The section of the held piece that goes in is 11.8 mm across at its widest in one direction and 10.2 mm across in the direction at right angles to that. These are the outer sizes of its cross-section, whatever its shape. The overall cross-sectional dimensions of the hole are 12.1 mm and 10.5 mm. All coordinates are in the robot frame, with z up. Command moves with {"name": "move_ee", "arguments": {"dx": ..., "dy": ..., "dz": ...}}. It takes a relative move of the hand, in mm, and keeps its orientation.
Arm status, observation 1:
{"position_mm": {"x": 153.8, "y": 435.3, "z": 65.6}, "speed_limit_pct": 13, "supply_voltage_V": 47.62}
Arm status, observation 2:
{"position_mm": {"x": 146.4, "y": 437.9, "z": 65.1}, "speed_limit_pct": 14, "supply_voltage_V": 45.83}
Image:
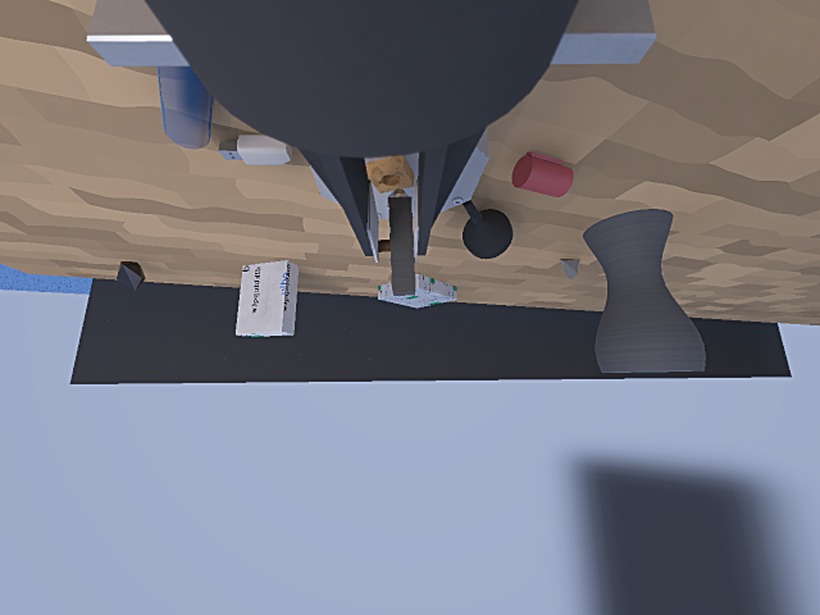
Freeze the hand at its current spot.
{"name": "move_ee", "arguments": {"dx": 0.0, "dy": 0.0, "dz": 0.0}}
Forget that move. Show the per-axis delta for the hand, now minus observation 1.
{"x": -7.4, "y": 2.6, "z": -0.5}
